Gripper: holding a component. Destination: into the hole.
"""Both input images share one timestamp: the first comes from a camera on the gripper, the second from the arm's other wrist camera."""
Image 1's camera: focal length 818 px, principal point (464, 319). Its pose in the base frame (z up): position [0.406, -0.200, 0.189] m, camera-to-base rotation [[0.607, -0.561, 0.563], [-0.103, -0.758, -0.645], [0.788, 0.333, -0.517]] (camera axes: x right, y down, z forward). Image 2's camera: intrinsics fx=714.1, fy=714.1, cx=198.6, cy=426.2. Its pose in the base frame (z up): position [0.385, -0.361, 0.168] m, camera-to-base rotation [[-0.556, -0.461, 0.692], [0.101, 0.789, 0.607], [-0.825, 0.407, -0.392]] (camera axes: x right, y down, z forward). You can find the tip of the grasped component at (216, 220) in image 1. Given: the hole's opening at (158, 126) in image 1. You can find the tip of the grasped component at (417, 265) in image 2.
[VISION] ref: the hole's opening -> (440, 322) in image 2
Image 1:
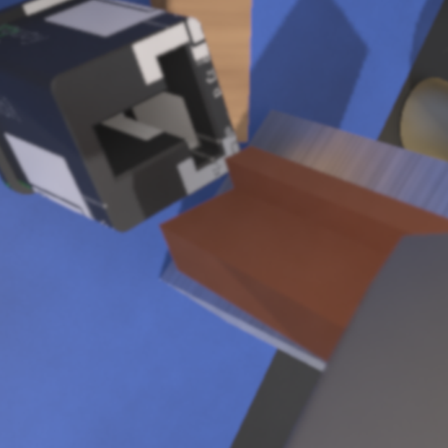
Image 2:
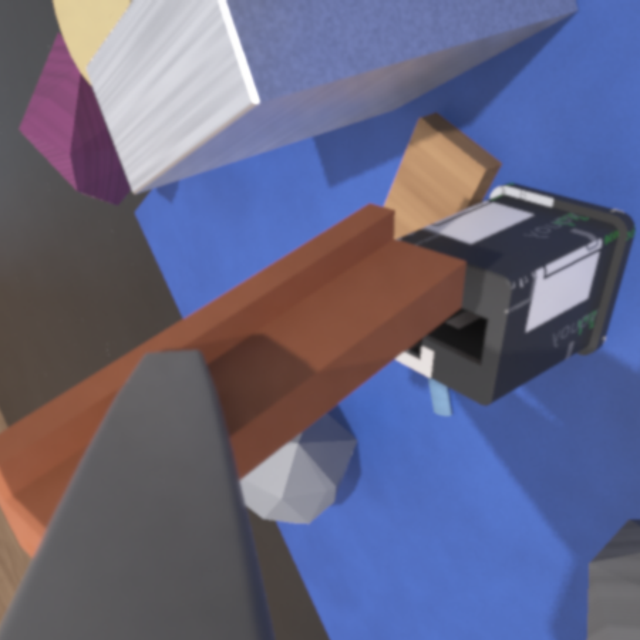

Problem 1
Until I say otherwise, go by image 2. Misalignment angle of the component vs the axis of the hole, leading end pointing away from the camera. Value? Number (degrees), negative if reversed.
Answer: +2
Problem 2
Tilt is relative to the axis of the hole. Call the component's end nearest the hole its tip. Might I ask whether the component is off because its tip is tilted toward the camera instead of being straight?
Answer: No
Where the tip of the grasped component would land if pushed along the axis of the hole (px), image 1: (185, 206)
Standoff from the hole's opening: 10.8 mm
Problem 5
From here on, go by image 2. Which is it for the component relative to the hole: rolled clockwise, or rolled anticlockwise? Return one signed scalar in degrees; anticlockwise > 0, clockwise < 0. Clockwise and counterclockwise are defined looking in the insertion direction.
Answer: -2
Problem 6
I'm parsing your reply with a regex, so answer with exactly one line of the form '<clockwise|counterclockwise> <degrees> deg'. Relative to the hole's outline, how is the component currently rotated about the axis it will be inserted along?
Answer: clockwise 2 deg
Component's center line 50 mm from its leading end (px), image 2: (256, 380)
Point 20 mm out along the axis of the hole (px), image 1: (221, 148)
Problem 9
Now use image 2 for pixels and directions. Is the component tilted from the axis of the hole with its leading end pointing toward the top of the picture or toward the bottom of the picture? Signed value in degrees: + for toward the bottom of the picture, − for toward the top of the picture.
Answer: -8
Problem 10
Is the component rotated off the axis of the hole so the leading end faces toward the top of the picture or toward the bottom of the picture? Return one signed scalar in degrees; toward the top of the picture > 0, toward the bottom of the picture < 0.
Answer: +8
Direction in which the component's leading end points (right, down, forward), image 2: [0.74, -0.53, 0.42]
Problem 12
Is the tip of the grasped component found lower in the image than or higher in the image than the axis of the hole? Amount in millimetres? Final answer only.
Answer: Higher, 14.0 mm
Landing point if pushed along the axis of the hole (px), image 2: (451, 250)
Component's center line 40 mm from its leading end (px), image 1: (329, 276)
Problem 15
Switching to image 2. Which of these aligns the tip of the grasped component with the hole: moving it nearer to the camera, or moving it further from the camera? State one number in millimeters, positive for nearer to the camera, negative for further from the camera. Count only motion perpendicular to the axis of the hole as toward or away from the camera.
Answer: -12.6
